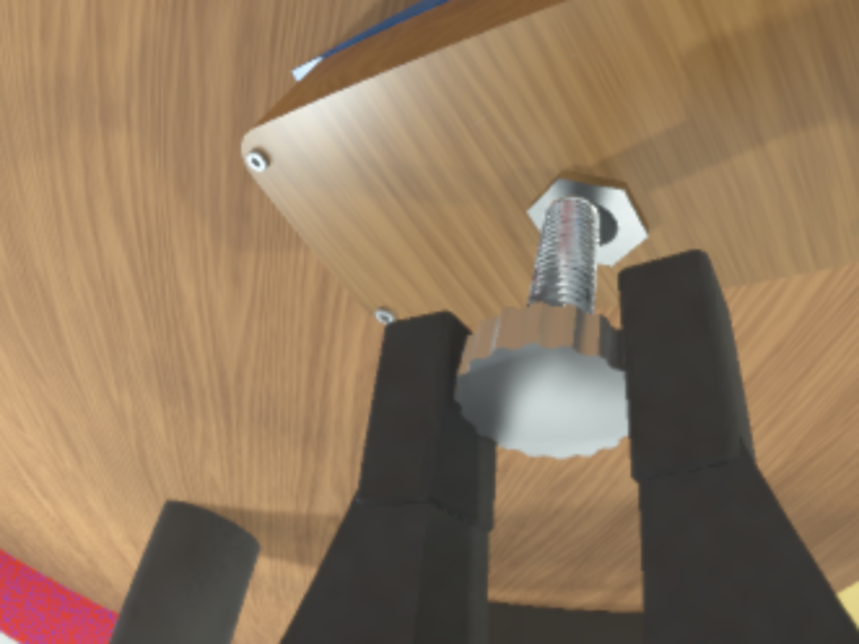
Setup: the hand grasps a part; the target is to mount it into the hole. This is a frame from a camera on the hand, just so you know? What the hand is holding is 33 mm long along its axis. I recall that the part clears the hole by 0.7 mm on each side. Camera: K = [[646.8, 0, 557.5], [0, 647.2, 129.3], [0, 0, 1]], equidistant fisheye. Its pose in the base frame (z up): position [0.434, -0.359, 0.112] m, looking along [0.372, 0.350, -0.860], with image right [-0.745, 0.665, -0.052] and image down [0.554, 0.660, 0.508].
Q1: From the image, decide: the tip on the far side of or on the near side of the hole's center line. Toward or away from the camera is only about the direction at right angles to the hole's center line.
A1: near side
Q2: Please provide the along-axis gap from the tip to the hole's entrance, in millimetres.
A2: 3 mm
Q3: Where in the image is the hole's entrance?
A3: [586, 224]
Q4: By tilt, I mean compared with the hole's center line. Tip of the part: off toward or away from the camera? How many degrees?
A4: Away, 10°
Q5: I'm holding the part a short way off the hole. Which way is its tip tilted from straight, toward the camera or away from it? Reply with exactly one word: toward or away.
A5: away
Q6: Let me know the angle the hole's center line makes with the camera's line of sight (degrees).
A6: 45 degrees
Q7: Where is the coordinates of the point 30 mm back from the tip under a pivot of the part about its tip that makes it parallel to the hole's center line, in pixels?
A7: [510, 400]
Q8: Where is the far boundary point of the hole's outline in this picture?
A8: [580, 245]
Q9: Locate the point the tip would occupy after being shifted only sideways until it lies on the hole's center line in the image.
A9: [582, 238]
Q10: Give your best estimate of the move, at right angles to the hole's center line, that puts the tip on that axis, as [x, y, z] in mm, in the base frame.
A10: [1.3, 3.8, 0.0]
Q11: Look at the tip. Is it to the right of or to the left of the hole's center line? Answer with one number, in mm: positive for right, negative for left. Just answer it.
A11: -2
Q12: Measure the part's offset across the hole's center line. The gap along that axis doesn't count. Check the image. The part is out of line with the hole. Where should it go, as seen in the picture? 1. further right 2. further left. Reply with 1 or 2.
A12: 1
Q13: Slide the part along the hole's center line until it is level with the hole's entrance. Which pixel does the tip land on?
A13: [576, 204]
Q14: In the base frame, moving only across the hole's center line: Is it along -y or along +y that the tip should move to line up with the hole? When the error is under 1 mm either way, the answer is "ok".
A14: +y
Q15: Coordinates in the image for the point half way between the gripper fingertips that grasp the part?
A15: [553, 321]
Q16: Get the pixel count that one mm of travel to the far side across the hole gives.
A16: 4.8
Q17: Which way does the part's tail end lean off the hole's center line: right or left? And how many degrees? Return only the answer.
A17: right, 7 degrees
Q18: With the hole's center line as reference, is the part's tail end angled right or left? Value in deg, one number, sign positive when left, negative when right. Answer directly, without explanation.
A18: -7
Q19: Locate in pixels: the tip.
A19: [571, 218]
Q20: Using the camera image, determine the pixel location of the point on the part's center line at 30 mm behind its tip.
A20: [550, 384]
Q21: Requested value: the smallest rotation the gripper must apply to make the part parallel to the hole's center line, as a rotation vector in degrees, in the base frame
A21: [0, 12, 1]
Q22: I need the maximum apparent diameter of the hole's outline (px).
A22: 64 px
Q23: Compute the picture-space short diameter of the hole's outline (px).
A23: 45 px
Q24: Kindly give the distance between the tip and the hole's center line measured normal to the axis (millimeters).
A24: 4 mm
